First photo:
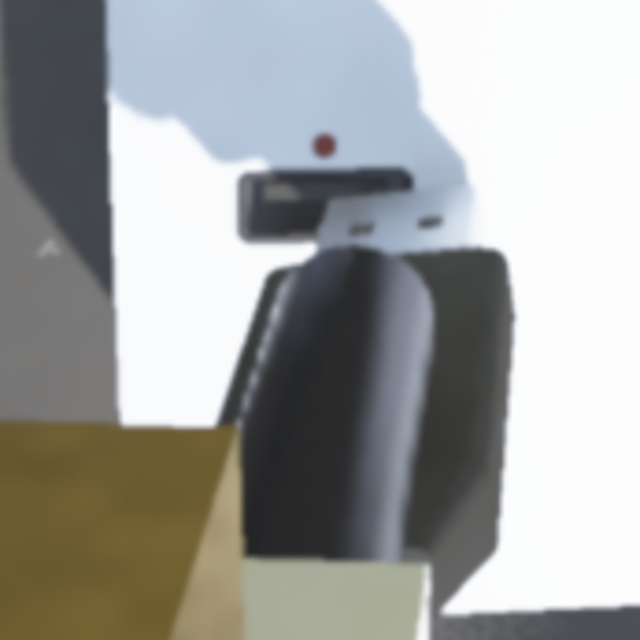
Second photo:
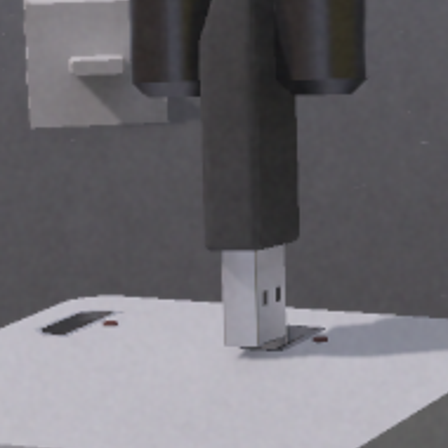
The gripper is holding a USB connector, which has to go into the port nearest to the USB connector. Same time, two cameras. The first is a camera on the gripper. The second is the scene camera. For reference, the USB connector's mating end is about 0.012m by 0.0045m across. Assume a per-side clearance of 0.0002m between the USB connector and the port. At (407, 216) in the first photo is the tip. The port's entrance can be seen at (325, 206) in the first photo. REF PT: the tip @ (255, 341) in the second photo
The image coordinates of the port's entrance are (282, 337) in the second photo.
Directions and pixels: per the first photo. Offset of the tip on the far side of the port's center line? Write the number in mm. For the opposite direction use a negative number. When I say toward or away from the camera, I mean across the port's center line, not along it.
0
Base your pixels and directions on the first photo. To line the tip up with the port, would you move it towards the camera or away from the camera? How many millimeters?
0 mm
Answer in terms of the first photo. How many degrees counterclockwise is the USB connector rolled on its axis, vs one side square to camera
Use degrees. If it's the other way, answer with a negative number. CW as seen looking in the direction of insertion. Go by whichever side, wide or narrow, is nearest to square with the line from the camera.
18
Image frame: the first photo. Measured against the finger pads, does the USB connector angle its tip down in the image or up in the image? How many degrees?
0 degrees
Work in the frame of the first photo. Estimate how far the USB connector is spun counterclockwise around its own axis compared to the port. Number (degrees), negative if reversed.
8
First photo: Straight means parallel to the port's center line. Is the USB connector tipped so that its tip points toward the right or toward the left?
Its tip points toward the right.
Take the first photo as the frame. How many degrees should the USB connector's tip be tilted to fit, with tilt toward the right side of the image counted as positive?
-6°
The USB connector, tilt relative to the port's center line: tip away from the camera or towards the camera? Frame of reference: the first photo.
Towards
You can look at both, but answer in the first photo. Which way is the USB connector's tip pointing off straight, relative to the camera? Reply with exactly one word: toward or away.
toward
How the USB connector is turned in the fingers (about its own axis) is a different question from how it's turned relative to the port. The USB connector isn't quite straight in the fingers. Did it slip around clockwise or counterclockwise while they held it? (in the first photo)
It slipped around counterclockwise, 8 degrees.
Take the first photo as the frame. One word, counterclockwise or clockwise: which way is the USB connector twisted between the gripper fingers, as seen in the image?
counterclockwise
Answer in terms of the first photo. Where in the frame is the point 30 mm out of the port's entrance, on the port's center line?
(310, 416)
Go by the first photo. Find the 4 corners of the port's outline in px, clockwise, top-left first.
(245, 179), (403, 176), (403, 232), (246, 236)
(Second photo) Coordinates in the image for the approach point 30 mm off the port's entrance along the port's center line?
(274, 102)
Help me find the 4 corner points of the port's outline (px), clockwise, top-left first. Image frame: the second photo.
(243, 347), (285, 326), (320, 328), (278, 350)
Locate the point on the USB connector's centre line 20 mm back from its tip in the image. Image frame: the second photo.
(251, 180)
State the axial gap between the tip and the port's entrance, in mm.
1
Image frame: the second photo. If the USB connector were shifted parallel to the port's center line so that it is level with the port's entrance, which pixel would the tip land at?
(255, 348)
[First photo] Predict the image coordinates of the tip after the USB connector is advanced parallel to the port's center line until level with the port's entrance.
(407, 211)
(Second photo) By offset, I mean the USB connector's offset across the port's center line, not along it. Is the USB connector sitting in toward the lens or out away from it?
in
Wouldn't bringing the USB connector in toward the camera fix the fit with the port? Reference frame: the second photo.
No
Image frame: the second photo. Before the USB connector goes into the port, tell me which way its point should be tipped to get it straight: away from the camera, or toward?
Away
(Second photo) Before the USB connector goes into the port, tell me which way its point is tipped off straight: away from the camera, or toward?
Toward
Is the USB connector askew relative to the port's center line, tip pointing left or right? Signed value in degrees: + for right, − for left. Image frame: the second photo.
0
